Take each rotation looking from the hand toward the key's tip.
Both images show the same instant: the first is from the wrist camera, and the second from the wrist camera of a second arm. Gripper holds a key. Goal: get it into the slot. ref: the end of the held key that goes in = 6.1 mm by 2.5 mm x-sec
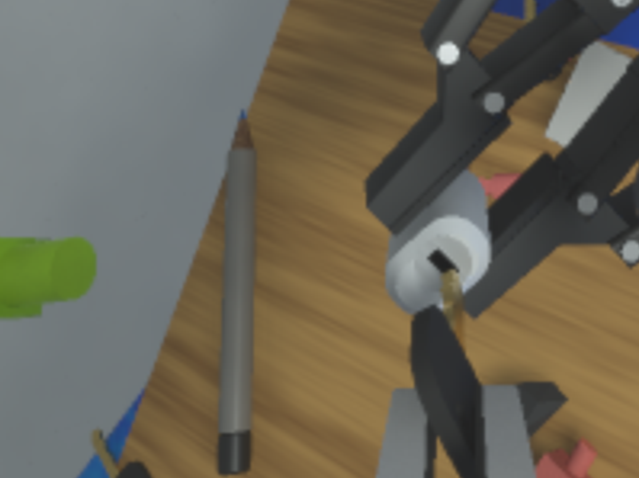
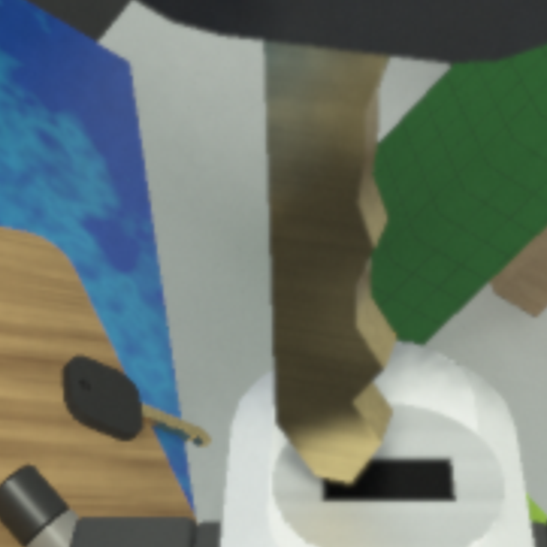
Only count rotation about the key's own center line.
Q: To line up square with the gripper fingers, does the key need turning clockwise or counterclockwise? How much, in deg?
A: 26.4 degrees clockwise

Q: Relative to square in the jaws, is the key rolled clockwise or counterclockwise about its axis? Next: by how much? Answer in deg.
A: 26.4 degrees counterclockwise
